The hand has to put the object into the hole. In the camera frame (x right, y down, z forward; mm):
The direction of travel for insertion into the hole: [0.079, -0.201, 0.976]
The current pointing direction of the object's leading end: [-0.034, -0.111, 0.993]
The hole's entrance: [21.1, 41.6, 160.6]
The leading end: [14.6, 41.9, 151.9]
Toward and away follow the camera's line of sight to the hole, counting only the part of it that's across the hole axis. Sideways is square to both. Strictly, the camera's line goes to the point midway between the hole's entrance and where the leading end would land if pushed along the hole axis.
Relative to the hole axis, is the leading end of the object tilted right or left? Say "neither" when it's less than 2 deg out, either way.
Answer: Left
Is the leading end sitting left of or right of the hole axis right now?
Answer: Left
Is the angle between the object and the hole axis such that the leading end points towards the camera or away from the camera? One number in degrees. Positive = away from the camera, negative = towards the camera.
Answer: 5
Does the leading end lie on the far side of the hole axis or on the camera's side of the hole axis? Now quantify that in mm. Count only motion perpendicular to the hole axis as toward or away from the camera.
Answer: Camera's side, 2 mm
